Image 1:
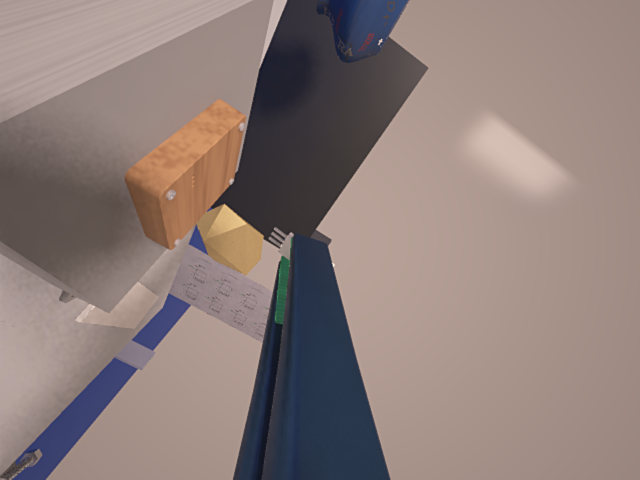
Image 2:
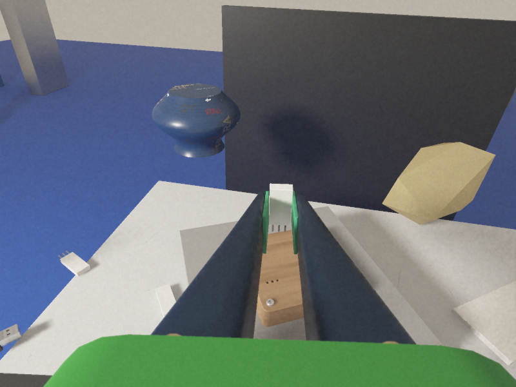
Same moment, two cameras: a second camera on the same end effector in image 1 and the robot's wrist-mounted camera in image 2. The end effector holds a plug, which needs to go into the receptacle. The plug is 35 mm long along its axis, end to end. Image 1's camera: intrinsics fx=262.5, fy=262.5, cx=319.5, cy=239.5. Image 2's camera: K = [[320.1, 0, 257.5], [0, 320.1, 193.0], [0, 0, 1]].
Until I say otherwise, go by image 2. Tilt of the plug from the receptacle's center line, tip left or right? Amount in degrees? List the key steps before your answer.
Tip at x=278, y=231
30 mm back along its center line: x=281, y=193
If it were straight, that would be at x=282, y=186
The difference has a component of 1.2 px left
At about 1.94 px/mm, that's 1.2 / 1.94 = 0.6 mm
Its rear end leans asin(0.6 / 30) = 1° that way, so its tip points right
Answer: right, 1°
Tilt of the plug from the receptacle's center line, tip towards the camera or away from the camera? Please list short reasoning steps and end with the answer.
Tip at x=278, y=231
30 mm back along its center line: x=281, y=193
If it were straight, that would be at x=282, y=186
The difference has a component of 5.7 px towards the camera
At about 1.05 px/mm, that's 5.7 / 1.05 = 5.4 mm
Its rear end leans asin(5.4 / 30) = 10° that way, so its tip points away from the camera
Answer: away
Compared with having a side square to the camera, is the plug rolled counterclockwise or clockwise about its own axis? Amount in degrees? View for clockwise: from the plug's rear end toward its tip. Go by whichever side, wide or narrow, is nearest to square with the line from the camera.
counterclockwise, 2°
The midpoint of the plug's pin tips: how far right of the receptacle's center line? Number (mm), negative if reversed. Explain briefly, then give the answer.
Tip at x=278, y=231, receptacle at x=272, y=281
Gap along the axis ≈ 44.8 mm
Pushed straight in, it lands at x=273, y=283
Its miss has a component of 1.4 px right
Scale that way ≈ 1.53 px/mm
Offset = 1.4 / 1.53 = 0.9 mm
Answer: 0.9
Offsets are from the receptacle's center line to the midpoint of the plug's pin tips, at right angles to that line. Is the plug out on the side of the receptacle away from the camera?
No
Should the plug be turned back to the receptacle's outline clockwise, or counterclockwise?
counterclockwise
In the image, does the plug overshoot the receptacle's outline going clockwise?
Yes.
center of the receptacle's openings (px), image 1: x=193, y=180
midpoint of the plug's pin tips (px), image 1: x=271, y=233
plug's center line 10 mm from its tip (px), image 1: x=288, y=244
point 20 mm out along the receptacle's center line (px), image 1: x=230, y=203
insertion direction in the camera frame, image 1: [-0.84, -0.52, -0.14]
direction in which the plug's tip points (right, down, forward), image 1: [-0.81, -0.59, 0.02]
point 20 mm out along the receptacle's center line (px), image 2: x=274, y=259
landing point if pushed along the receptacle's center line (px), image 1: x=190, y=183
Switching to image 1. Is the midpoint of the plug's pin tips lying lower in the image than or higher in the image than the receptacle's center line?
lower
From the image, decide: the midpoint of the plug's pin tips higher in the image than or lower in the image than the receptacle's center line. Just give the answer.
lower
